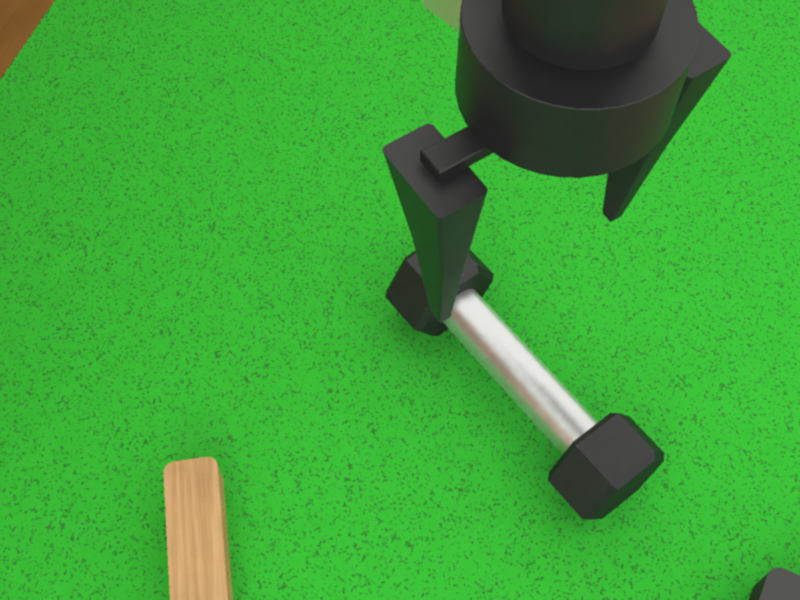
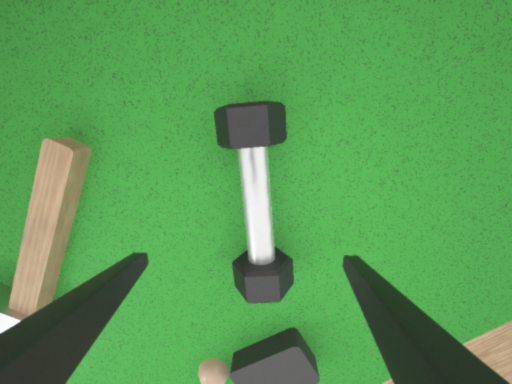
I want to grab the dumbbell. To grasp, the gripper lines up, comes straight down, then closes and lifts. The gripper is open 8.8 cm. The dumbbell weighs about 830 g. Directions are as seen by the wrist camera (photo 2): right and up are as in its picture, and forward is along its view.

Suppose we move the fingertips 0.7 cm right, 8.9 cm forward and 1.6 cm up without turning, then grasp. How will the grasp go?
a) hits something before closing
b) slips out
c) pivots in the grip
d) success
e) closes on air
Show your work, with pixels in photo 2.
Open fingertips: [204, 209] and [312, 210]
Their height above the table: 3.3 cm
Way in: clear.
The fingers overlap it by 0.3 cm from their tips.
They meet a corner or a slope.
That's too steep for friction to hold.
Answer: b
